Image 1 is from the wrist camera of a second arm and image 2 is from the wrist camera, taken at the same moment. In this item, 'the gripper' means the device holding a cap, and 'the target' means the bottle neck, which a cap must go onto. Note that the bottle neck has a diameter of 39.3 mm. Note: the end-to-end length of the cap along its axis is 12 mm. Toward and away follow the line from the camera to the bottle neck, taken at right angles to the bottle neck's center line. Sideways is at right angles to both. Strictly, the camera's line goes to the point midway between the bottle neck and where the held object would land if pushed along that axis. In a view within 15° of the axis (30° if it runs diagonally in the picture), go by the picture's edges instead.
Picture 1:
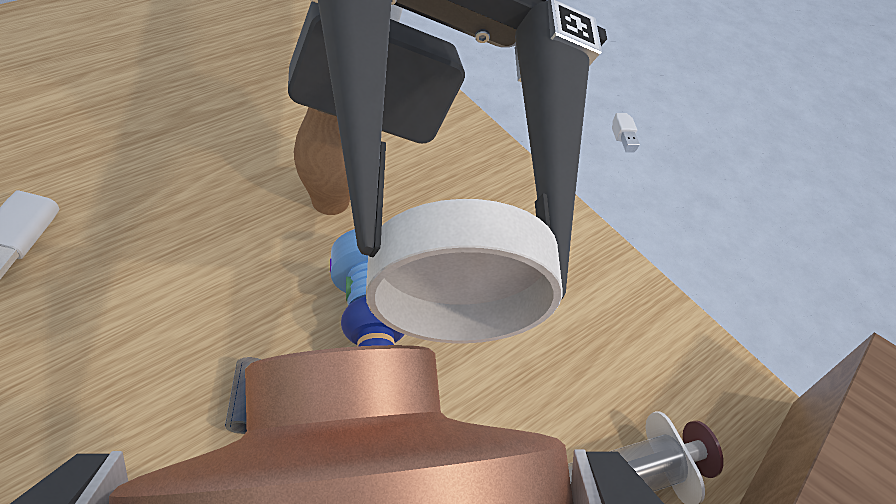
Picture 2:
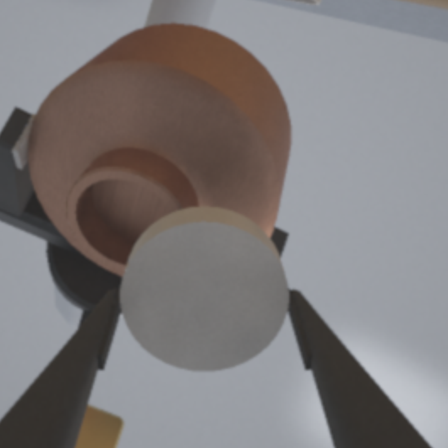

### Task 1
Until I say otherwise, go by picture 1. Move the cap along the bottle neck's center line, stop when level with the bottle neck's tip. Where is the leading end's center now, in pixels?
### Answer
(469, 349)
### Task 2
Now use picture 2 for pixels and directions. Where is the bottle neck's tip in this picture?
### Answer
(125, 225)
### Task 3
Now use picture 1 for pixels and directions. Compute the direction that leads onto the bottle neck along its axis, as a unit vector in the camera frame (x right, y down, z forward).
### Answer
[0.10, 0.96, -0.25]
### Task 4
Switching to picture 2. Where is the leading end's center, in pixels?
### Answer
(204, 279)
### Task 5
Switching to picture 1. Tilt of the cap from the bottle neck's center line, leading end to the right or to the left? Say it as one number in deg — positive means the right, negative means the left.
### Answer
-6
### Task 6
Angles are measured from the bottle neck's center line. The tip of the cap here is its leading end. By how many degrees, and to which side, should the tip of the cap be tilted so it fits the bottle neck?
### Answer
6° to the right
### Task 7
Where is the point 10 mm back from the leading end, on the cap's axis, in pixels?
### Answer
(463, 263)
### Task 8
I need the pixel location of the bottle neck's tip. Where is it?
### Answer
(341, 359)
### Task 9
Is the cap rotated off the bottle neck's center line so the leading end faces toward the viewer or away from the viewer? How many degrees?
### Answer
19° toward
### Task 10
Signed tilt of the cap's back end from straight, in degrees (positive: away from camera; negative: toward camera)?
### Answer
+19°
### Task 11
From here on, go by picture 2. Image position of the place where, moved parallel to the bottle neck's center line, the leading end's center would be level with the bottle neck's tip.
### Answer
(212, 255)
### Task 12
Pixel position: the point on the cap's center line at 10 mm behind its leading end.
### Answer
(204, 296)
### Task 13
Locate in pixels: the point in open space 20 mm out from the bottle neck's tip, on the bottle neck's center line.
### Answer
(99, 267)
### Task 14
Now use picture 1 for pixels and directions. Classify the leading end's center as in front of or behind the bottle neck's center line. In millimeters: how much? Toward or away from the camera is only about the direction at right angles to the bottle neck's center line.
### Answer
4.4 mm behind
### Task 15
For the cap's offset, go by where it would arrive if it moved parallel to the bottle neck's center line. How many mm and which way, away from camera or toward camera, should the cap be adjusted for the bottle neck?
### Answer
4.4 mm toward the camera.
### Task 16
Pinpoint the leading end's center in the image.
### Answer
(464, 301)
